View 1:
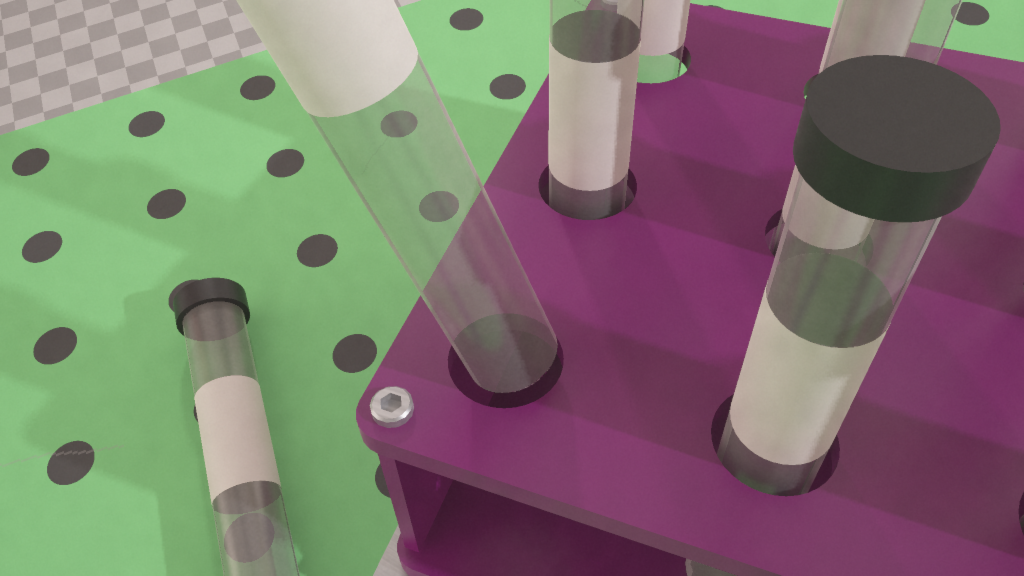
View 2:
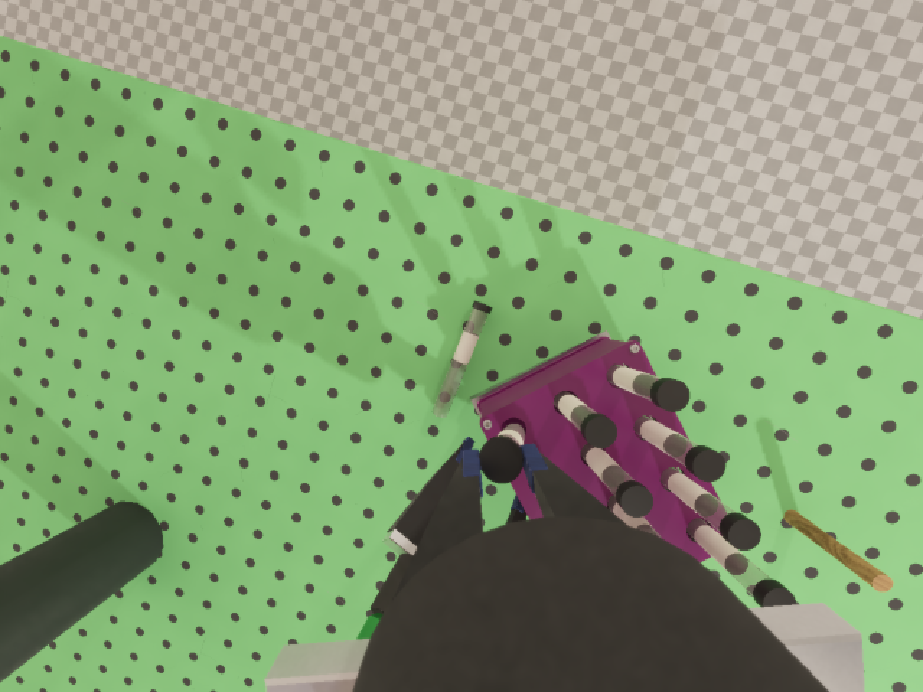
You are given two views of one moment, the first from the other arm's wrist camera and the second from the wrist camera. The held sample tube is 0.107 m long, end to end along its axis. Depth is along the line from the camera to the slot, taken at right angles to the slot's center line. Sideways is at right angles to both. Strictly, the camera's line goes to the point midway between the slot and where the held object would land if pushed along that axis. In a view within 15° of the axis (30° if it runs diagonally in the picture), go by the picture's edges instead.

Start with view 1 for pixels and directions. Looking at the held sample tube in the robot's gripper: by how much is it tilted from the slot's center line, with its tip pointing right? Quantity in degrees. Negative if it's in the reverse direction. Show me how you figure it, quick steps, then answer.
Tip at (514, 357)
50 mm back along its center line: (371, 97)
If it were straight, that would be at (502, 92)
The difference has a component of 133.9 px left
At about 8.9 px/mm, that's 133.9 / 8.9 = 15.0 mm
Its tail end leans asin(15.0 / 50) = 17° that way, so its tip points right
Answer: 17
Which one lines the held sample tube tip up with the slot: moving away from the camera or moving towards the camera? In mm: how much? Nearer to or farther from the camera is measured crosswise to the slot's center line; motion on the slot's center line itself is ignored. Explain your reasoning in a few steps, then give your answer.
View 1: tip at (514, 357), slot at (505, 358)
View 2: tip at (514, 433), slot at (513, 430)
Let g be the gap along the axis, d the offset away from view 1's camera, and s the offset to the right in view 1
s ≈ 1.4 mm
In view 1 it looks 0.1 mm out along the axis: 0.58 g + 0.81 d - 0.01 s = 0.1
In view 2 it looks 2.6 mm out along the axis: 0.35 g - 0.45 d + 0.82 s = 2.6
Solving: g = 2.3 mm, d = -1.5 mm
Answer: 1.5 mm away
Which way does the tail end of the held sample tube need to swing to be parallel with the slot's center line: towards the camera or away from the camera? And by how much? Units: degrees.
4 degrees towards
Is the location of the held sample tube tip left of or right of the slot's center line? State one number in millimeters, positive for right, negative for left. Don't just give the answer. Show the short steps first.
Tip at (514, 357), slot at (505, 358)
Gap along the axis ≈ 2.1 mm
Pushed straight in, it lands at (515, 365)
Its miss has a component of 9.2 px right
Scale that way ≈ 6.42 px/mm
Offset = 9.2 / 6.42 = 1.4 mm
Answer: 1.4
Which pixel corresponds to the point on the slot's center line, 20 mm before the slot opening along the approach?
(500, 274)
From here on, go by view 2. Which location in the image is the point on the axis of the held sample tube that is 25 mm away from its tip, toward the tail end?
(512, 437)
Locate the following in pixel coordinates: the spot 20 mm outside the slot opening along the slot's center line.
(518, 440)
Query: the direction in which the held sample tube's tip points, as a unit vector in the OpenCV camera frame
[0.21, 0.20, 0.96]
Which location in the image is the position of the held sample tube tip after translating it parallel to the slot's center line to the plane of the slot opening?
(514, 432)
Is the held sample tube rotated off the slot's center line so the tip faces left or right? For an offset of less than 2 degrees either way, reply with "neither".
Right
